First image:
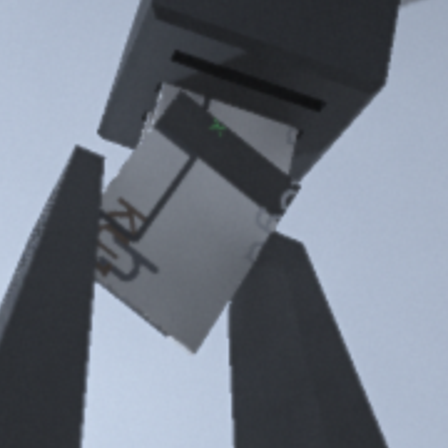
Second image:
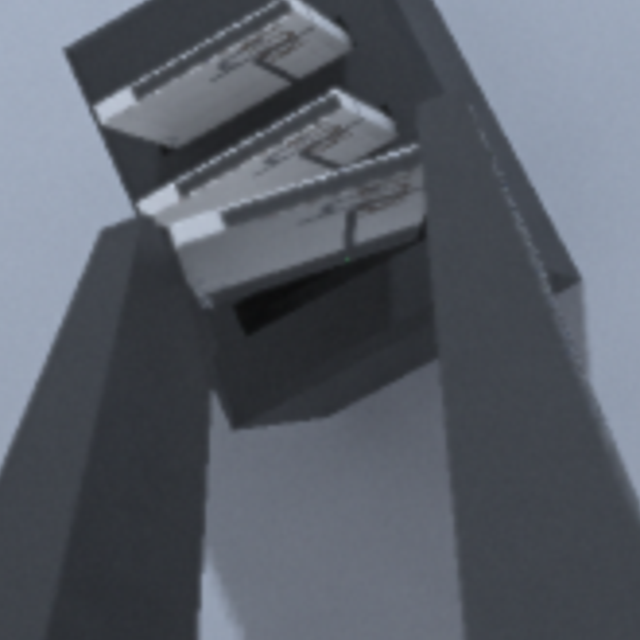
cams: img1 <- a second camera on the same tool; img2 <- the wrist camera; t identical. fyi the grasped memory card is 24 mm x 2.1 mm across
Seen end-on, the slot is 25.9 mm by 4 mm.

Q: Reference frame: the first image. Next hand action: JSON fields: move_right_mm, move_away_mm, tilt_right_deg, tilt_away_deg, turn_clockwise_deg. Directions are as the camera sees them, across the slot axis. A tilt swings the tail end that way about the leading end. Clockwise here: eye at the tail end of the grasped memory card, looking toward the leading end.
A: {"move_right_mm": -0.8, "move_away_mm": -0.2, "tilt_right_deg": 18, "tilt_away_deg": 3, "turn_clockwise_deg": -8}

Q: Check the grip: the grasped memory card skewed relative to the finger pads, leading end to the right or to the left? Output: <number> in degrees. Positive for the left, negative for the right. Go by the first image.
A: -16.4
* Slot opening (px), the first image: (248, 81)
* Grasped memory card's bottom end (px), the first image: (239, 139)
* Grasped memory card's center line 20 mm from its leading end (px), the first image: (171, 237)
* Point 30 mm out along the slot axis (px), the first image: (205, 252)
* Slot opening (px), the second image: (338, 266)
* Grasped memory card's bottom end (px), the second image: (304, 265)
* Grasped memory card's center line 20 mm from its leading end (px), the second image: (304, 223)
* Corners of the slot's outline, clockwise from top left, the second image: (231, 305), (431, 193), (448, 226), (246, 337)
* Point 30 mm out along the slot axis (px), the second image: (254, 251)
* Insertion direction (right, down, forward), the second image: [0.28, 0.23, 0.93]
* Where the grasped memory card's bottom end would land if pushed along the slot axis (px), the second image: (331, 269)
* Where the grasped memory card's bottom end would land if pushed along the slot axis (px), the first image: (253, 83)
